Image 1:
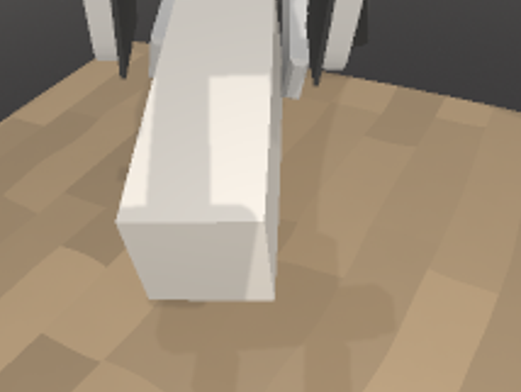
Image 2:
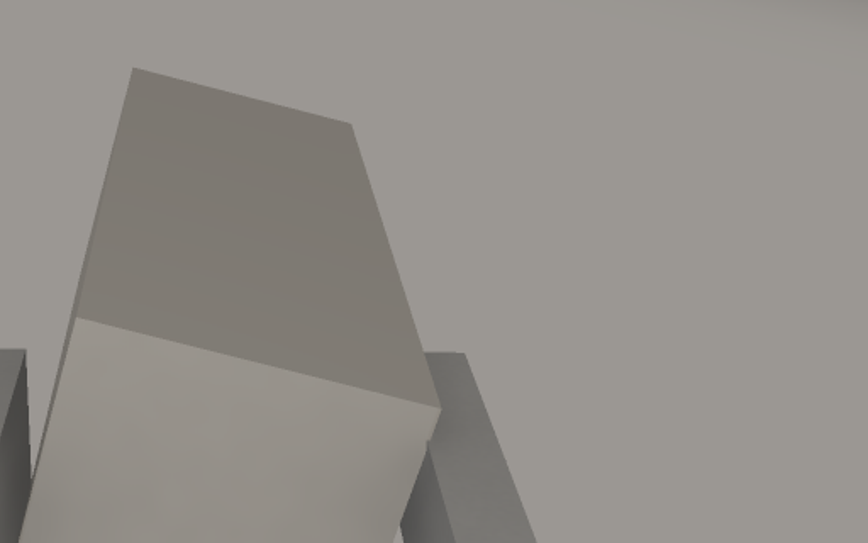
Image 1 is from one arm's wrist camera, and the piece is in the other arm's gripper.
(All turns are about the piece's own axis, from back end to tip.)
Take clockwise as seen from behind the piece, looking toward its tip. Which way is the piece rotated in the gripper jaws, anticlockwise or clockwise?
clockwise
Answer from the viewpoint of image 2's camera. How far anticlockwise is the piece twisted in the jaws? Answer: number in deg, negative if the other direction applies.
-14.9
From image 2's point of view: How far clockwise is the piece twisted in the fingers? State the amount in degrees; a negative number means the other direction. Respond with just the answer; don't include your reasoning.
14.9
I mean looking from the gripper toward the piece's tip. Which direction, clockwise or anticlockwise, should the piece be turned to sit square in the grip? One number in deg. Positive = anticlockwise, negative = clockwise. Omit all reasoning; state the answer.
14.9
